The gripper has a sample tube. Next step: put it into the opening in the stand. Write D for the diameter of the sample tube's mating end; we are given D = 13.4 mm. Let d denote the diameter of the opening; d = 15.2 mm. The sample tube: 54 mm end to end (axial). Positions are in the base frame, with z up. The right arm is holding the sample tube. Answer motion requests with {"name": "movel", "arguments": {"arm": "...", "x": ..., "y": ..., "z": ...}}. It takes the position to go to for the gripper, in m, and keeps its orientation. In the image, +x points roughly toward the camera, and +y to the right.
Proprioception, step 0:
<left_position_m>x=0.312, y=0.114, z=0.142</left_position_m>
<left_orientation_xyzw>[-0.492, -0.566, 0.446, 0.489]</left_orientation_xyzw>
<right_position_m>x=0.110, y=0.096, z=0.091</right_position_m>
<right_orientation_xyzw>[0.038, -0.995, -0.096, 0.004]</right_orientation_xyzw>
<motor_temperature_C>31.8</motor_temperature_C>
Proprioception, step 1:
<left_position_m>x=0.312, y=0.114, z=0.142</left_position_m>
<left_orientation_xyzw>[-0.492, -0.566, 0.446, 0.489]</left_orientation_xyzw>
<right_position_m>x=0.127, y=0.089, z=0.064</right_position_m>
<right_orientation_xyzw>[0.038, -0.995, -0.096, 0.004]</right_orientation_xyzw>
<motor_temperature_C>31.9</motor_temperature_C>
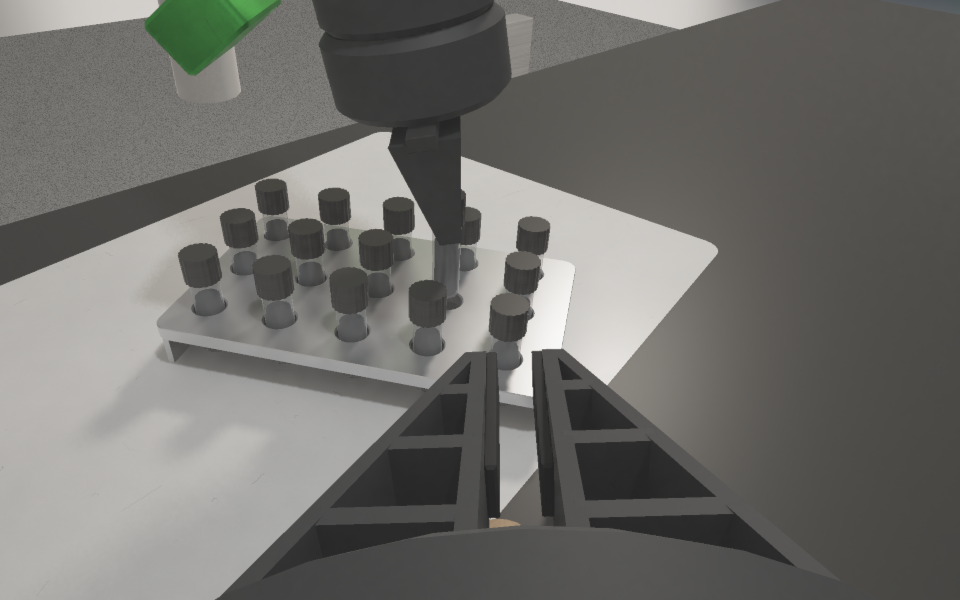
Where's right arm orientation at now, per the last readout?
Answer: [0.038, -0.995, -0.096, 0.004]

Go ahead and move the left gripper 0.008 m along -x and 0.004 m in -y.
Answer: {"name": "movel", "arguments": {"arm": "left", "x": 0.304, "y": 0.110, "z": 0.142}}

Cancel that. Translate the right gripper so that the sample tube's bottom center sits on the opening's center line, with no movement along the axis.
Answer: {"name": "movel", "arguments": {"arm": "right", "x": 0.128, "y": 0.090, "z": 0.064}}
